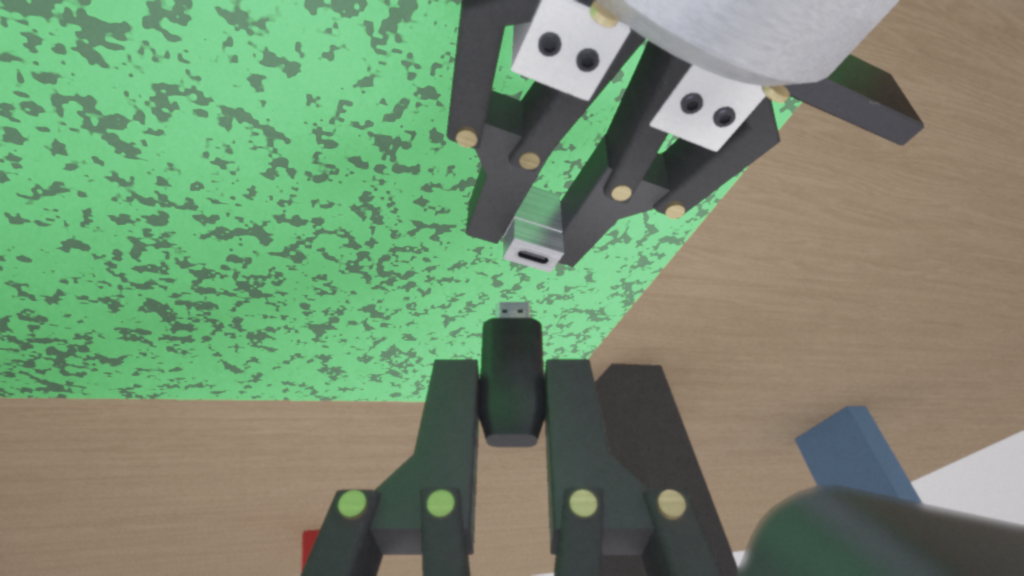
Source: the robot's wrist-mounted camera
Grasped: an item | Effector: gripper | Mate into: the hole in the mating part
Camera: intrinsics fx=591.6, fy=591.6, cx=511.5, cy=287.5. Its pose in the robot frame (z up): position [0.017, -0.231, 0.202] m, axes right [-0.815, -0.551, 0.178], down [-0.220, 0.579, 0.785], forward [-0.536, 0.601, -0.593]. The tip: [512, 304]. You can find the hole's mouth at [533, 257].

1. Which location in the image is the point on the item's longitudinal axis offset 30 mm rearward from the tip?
[511, 412]
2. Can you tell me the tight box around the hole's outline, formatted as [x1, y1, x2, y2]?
[517, 250, 548, 263]
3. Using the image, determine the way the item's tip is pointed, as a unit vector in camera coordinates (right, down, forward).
[0.00, -0.75, 0.66]
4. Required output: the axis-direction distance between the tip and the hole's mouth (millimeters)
13 mm
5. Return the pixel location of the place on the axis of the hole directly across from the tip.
[534, 294]
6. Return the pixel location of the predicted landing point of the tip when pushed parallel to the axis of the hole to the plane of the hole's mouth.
[512, 266]
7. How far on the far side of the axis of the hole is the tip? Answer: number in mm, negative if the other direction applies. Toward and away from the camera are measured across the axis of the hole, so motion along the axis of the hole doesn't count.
3
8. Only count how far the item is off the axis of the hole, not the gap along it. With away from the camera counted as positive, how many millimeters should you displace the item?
-3 mm
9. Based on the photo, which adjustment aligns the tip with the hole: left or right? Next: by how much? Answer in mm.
right, 5 mm
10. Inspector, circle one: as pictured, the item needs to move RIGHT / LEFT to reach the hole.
Right
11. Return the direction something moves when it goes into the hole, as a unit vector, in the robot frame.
[-0.19, -0.04, -0.98]
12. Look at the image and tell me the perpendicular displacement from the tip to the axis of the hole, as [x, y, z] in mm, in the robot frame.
[-2.3, -5.9, 0.7]
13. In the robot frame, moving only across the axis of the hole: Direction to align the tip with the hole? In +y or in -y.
-y
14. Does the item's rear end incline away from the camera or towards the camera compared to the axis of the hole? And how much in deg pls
0 deg
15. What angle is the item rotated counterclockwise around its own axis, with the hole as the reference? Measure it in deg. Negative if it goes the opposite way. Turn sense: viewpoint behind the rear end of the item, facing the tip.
23
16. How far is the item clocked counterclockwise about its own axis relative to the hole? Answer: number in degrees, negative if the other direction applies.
23
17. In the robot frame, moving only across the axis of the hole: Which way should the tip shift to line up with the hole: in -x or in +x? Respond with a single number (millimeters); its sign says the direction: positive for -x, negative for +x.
2
